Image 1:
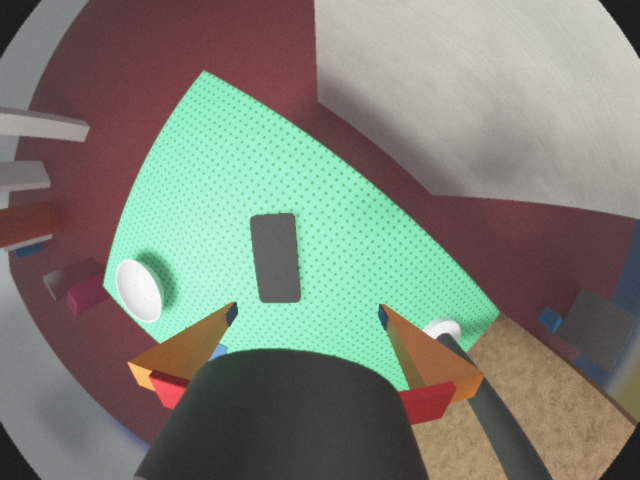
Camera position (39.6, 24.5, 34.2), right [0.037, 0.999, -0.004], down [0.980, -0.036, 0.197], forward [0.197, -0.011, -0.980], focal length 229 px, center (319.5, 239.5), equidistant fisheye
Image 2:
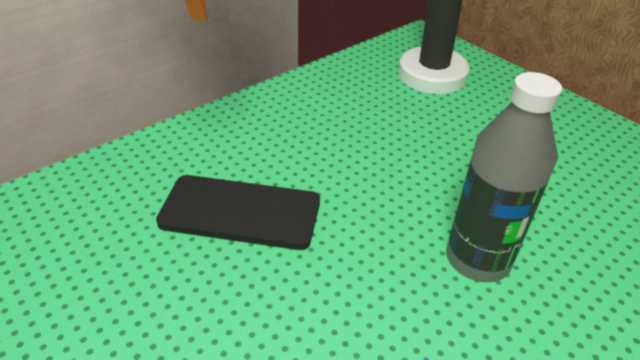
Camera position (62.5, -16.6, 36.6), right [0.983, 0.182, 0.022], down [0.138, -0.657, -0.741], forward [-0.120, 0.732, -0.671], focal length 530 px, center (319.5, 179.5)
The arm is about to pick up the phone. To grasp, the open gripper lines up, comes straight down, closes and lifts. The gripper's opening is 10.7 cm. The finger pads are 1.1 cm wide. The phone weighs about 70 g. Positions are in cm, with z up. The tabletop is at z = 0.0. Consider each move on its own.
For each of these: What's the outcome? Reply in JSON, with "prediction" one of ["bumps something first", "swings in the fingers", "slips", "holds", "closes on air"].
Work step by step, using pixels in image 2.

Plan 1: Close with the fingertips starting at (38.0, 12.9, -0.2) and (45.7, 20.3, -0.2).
Open fingertips: (109, 228) and (215, 186)
Their height above the table: -0.2 cm
Way in: a finger hits the phone at (213, 178).
Answer: {"prediction": "bumps something first"}

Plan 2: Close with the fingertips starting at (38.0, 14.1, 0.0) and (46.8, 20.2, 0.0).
Open fingertips: (114, 217) and (224, 187)
Their height above the table: 0.0 cm
Way in: a finger hits the phone at (223, 179).
Answer: {"prediction": "bumps something first"}

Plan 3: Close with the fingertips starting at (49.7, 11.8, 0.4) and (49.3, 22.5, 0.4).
Open fingertips: (226, 252) and (255, 173)
Their height above the table: 0.4 cm
Way in: clear.
The fingers overlap it by 0.4 cm from their tips.
Width at the pads: 6.9 cm
Once gripped, the pads press on it head-on.
Weight: about 70 g
Center of mass: (240, 210), 0.1 cm horizontally from the middle of where it's gripped
The pads can hold that.
Answer: {"prediction": "holds"}

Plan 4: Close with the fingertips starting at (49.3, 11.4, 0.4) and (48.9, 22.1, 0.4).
Open fingertips: (220, 256) and (250, 175)
Their height above the table: 0.4 cm
Way in: clear.
The fingers overlap it by 0.5 cm from their tips.
Width at the pads: 6.9 cm
Once gripped, the pads press on it head-on.
Weight: about 70 g
Center of mass: (240, 210), 0.3 cm horizontally from the middle of where it's gripped
The pads can hold that.
Answer: {"prediction": "holds"}

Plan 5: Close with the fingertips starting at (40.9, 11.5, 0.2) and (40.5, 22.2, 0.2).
Open fingertips: (131, 241) and (173, 165)
Their height above the table: 0.2 cm
Way in: clear.
Between the pads: nothing. They close 0.8 cm to the side of it.
Answer: {"prediction": "closes on air"}
